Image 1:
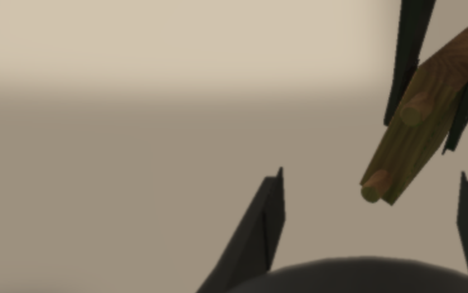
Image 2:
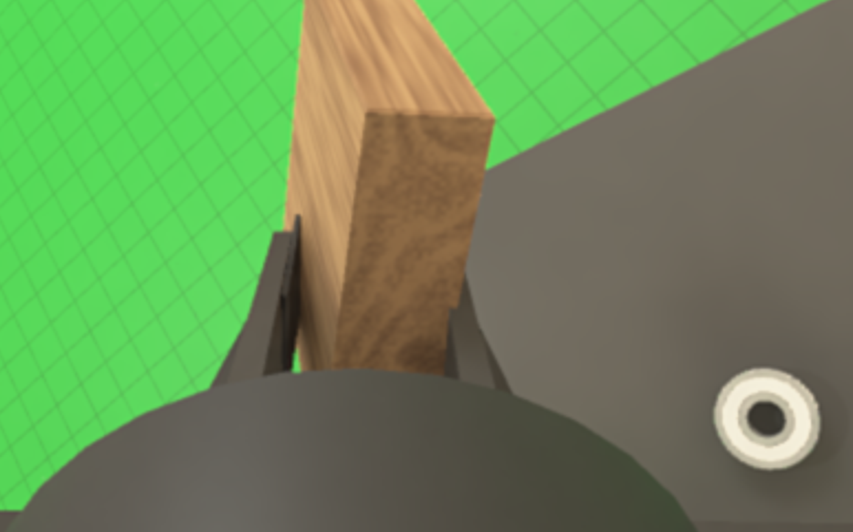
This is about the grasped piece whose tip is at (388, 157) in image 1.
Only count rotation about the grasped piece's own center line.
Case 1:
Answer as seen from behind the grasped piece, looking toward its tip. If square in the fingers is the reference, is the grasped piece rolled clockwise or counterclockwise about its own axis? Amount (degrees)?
Counterclockwise, 11°

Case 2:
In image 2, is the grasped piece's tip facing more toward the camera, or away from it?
Away
